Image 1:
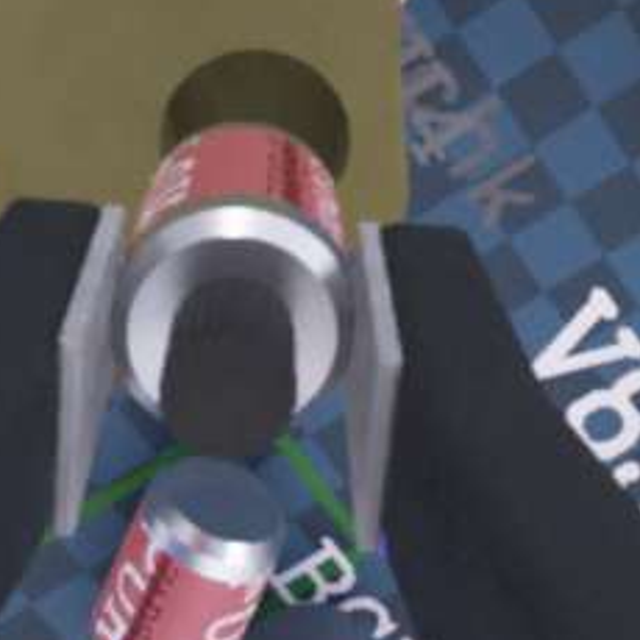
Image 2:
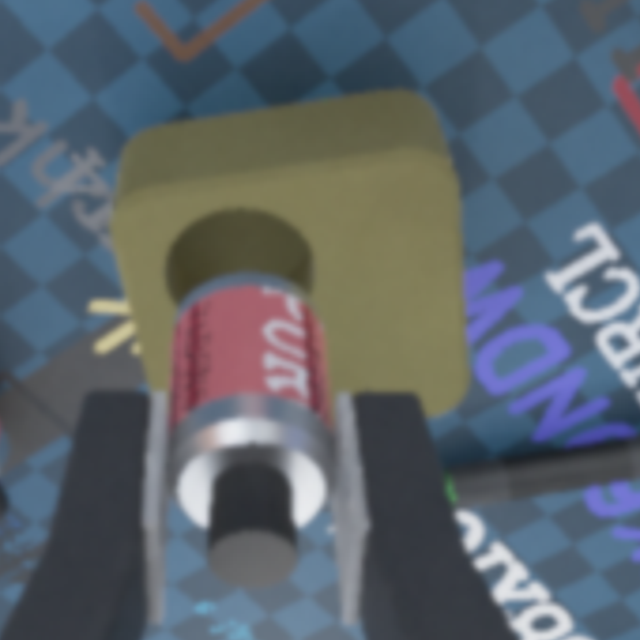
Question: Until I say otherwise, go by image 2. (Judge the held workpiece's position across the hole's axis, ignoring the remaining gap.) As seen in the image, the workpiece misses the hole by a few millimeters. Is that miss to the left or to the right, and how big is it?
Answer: To the right, 1.1 mm
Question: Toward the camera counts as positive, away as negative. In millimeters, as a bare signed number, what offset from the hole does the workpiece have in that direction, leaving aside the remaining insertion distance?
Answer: 2.2
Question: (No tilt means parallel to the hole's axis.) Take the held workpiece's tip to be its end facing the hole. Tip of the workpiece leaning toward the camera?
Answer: Yes
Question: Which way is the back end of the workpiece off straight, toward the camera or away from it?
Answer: Away from the camera, by 5°.
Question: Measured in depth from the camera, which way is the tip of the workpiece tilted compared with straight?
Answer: Toward the camera
